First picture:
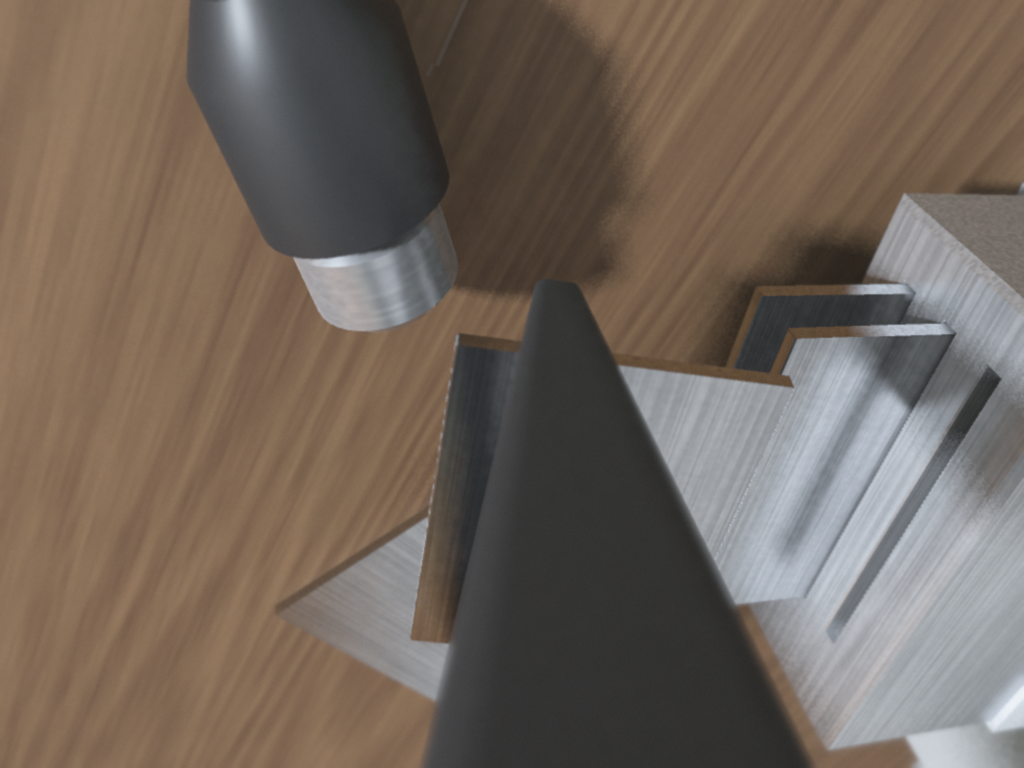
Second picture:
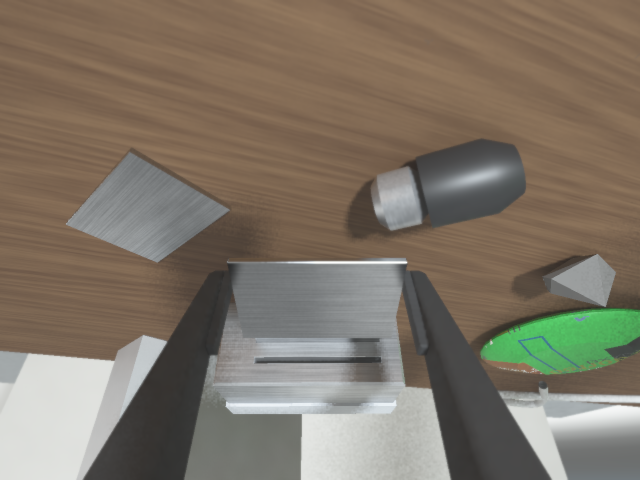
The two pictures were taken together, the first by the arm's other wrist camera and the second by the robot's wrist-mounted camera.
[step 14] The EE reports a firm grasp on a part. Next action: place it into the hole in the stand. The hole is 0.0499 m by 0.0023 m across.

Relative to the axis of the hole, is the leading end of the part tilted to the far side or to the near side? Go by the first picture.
near side
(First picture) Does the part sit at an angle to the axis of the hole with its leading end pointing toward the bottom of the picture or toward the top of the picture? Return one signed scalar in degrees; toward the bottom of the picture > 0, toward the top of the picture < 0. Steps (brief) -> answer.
Leading end at [720, 539]
30 mm back along its center line: [473, 512]
If it were straight, that would be at [479, 563]
The difference has a component of 52.5 px toward the top of the picture
At about 8.86 px/mm, that's 52.5 / 8.86 = 5.9 mm
Its back end leans asin(5.9 / 30) = 11° that way, so its leading end points toward the bottom of the picture
Answer: 11
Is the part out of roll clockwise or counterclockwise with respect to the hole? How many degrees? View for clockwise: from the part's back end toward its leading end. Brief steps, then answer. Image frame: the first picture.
Across its leading end, its midline runs from [719, 533] to [722, 546]
Matched to the hole, that would run from [719, 533] to [722, 546]
So it's rolled about 0°
Answer: 0 degrees
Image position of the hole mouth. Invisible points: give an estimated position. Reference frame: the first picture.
[899, 522]
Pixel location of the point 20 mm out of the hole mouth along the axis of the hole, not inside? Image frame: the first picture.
[762, 536]
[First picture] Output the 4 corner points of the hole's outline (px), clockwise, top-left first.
[986, 365], [999, 379], [832, 644], [824, 630]
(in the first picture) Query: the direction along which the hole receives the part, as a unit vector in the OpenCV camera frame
[0.96, -0.04, 0.28]
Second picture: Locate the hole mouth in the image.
[317, 359]
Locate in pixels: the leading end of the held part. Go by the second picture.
[317, 335]
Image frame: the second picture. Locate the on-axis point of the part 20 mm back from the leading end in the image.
[317, 296]
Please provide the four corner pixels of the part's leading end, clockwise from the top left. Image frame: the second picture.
[244, 333], [390, 333], [390, 338], [243, 338]
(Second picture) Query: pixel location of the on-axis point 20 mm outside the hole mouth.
[317, 341]
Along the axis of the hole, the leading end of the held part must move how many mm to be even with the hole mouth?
25.7 mm
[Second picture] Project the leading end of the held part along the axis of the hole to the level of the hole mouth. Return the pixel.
[318, 359]
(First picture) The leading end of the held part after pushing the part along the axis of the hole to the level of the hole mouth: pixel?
[899, 521]
